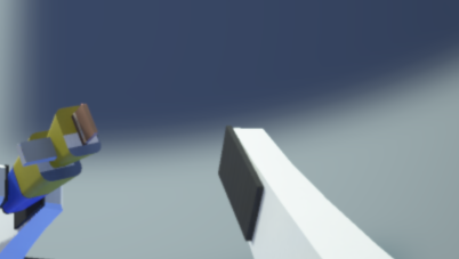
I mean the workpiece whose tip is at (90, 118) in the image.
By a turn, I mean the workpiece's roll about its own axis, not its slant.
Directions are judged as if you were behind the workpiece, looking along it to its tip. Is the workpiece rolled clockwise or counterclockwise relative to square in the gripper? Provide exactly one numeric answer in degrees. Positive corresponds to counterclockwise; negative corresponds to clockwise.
-20.7
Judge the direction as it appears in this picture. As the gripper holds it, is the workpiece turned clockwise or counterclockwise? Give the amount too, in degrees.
Counterclockwise, 20.7°
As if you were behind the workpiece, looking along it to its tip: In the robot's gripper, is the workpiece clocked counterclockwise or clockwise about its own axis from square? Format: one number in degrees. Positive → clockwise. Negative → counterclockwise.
20.7
